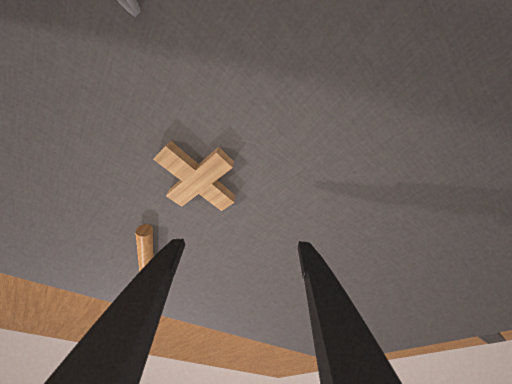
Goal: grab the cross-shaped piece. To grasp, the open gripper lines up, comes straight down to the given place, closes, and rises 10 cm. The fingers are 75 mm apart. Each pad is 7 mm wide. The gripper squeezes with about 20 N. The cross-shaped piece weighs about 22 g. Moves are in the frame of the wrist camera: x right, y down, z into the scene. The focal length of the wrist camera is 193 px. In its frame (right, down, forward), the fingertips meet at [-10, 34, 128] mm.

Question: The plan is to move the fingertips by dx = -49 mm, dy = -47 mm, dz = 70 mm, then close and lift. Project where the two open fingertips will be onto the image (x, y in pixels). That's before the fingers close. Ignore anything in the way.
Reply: [162, 178] and [235, 180]

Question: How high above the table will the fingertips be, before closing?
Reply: 8 mm

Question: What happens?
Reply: It's held firmly, and lifts cleanly.
